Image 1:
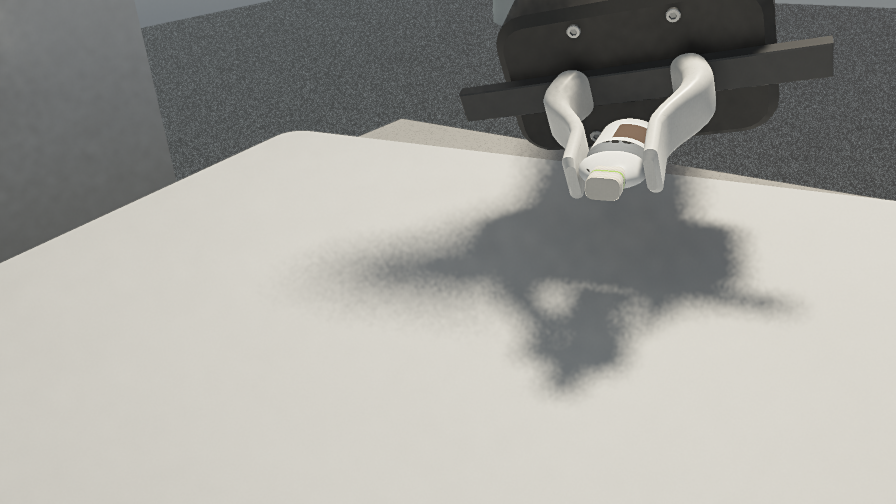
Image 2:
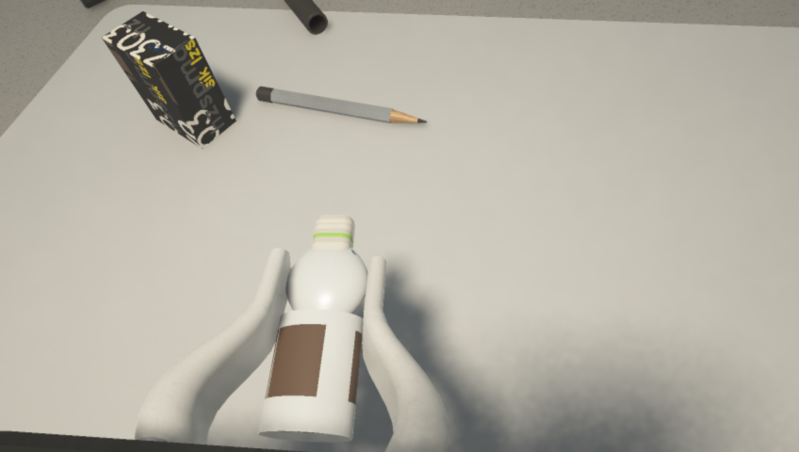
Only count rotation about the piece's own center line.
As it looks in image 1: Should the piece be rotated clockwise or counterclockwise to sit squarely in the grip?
counterclockwise

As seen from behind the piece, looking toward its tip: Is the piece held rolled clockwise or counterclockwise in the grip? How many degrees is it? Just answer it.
9 degrees counterclockwise
